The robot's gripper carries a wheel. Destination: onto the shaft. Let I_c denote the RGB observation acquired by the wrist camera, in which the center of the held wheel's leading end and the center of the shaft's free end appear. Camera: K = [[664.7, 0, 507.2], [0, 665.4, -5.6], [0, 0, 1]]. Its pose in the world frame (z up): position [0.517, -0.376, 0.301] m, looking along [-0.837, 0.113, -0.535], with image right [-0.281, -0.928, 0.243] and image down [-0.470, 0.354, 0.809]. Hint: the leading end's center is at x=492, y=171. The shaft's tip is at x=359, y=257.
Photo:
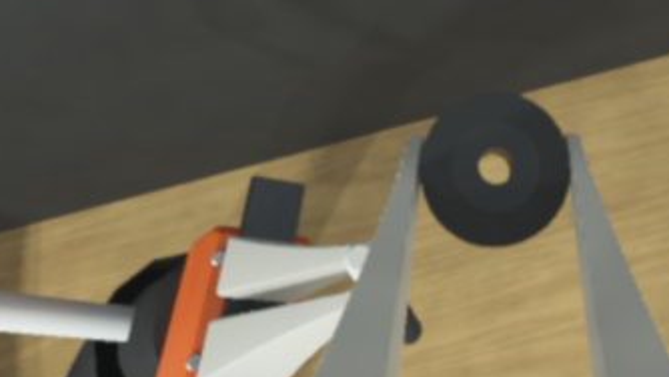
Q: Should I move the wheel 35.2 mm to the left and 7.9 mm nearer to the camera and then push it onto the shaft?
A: Not yet. Tilt the wheel's rear end 14° further from the camera, pivoting on its leading end. Then make that move, and slide it straight on.
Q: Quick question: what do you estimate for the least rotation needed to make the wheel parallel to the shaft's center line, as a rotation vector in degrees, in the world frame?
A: [4, 13, 2]
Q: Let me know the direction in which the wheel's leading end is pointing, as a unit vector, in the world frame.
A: [-0.92, 0.33, -0.22]
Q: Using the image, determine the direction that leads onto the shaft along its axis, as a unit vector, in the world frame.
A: [-0.95, 0.31, 0.02]
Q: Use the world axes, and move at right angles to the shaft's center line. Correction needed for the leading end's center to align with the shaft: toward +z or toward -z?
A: +z
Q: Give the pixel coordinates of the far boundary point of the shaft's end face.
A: x=357, y=246
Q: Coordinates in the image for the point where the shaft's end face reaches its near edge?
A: x=362, y=269
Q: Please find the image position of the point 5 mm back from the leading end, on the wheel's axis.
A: x=494, y=168
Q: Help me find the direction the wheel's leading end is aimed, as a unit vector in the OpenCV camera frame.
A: [-0.10, 0.37, 0.92]
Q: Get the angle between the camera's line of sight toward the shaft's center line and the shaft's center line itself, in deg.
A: 17
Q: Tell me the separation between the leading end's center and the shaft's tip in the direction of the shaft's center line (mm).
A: 4.4
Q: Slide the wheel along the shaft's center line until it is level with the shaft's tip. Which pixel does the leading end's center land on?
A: x=492, y=177
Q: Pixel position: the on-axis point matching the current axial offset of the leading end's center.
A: x=356, y=252
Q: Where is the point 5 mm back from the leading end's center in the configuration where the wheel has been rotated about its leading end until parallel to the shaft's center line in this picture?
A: x=492, y=163
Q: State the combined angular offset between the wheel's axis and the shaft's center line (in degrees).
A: 14
